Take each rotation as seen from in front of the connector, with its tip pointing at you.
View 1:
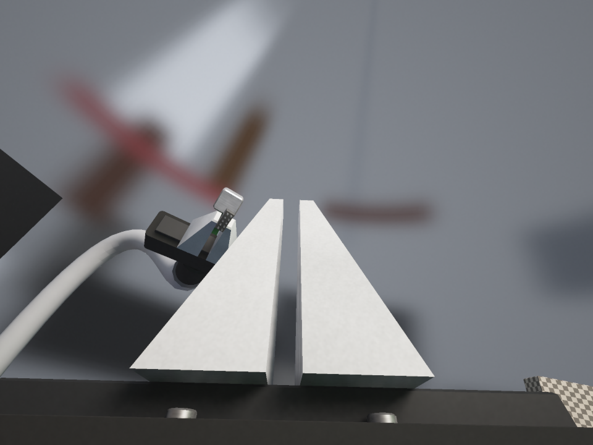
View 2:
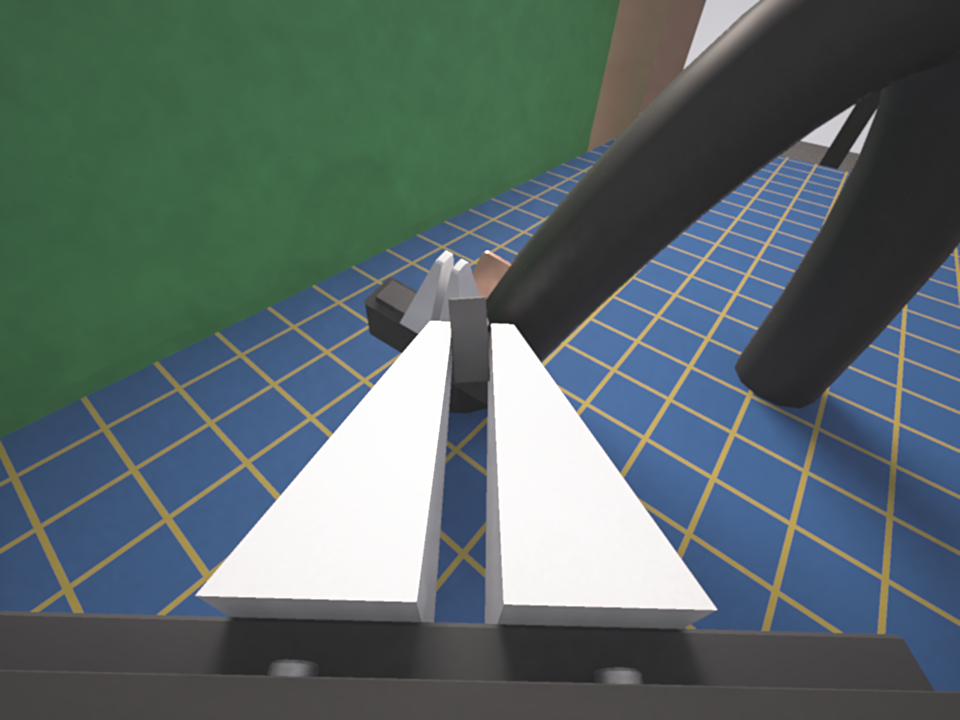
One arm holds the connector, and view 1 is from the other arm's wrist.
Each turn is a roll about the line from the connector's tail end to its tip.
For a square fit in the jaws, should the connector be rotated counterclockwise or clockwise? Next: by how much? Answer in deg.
counterclockwise, 6°
